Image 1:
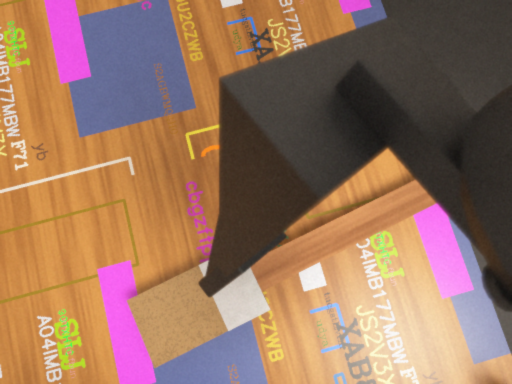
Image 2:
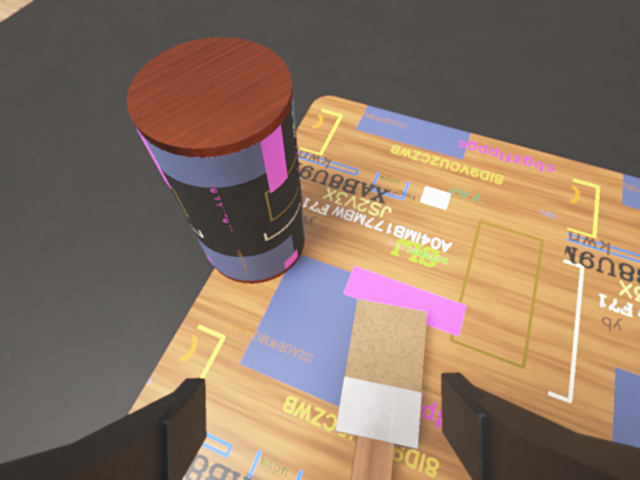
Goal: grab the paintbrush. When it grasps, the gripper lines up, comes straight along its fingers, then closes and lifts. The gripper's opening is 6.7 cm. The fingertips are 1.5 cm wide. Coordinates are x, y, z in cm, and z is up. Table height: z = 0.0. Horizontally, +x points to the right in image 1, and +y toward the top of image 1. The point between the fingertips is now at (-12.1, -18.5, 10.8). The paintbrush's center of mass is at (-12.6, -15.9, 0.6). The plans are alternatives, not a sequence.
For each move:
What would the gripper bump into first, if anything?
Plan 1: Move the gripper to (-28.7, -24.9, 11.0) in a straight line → Nothing
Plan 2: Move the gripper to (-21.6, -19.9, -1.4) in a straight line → The table
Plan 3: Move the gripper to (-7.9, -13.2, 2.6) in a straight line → Nothing
